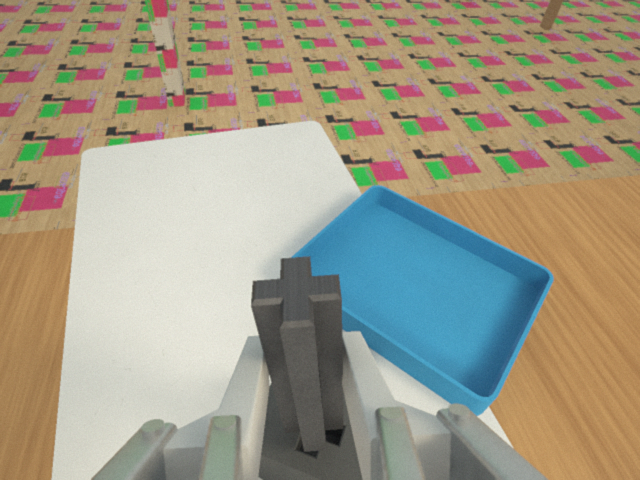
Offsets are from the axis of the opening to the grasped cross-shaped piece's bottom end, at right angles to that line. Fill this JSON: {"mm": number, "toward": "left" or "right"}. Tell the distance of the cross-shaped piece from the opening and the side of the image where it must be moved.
{"mm": 1, "toward": "right"}
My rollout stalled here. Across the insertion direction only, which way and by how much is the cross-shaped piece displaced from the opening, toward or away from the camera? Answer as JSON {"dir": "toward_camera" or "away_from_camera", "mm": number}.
{"dir": "toward_camera", "mm": 2}
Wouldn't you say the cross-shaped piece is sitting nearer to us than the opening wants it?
Yes
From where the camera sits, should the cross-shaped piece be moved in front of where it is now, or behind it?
behind
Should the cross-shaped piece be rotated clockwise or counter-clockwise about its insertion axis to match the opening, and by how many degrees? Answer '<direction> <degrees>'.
clockwise 23
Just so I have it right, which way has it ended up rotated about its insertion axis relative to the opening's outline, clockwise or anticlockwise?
Anticlockwise
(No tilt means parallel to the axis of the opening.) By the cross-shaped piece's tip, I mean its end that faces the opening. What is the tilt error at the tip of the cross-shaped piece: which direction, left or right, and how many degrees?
Right, 6°
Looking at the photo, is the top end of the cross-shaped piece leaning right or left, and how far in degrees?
Left, 6°
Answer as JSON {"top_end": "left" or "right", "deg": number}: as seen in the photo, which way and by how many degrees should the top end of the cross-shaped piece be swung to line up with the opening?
{"top_end": "right", "deg": 6}
